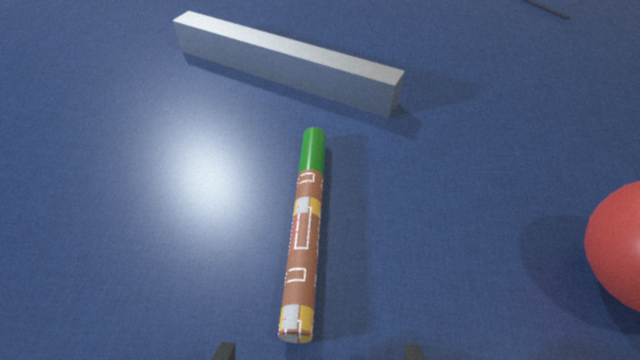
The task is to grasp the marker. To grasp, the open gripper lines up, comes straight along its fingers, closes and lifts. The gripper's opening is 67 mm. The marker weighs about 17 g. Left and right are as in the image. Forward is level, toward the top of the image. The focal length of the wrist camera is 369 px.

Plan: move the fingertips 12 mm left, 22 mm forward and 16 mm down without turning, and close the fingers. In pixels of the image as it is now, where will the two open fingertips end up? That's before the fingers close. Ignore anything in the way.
[222, 318] and [365, 320]

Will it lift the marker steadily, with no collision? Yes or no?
Yes
